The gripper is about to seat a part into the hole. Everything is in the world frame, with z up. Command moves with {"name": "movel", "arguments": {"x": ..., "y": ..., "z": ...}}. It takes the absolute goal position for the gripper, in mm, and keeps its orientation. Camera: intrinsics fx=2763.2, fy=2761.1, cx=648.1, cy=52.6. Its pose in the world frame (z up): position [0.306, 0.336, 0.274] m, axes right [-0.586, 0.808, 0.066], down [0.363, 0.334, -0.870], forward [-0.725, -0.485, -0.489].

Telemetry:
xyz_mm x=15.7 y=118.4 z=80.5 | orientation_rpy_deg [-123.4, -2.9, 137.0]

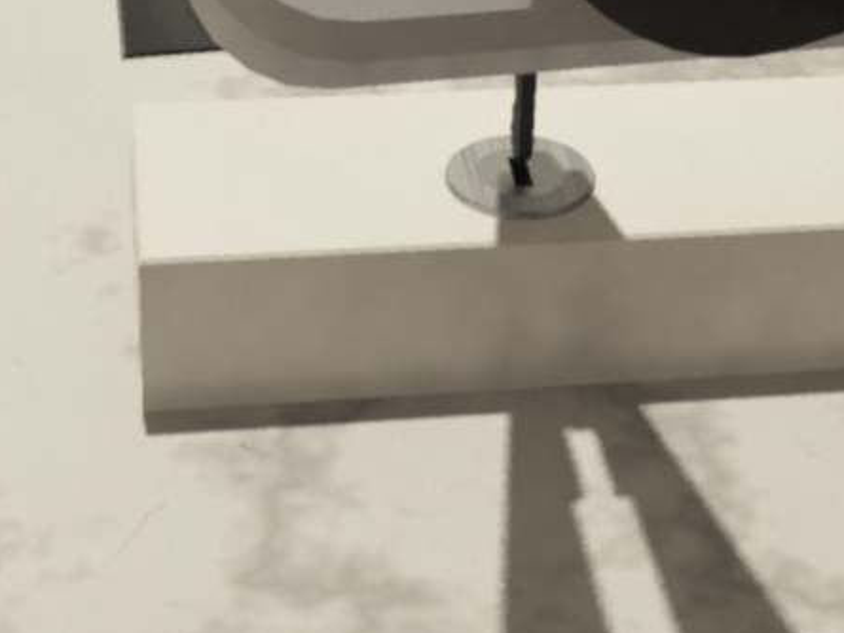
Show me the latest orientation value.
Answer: [-123.4, -2.9, 137.0]

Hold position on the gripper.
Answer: {"name": "movel", "arguments": {"x": 15.7, "y": 118.4, "z": 80.5}}

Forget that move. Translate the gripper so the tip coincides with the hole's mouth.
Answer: {"name": "movel", "arguments": {"x": 15.7, "y": 118.5, "z": 77.8}}
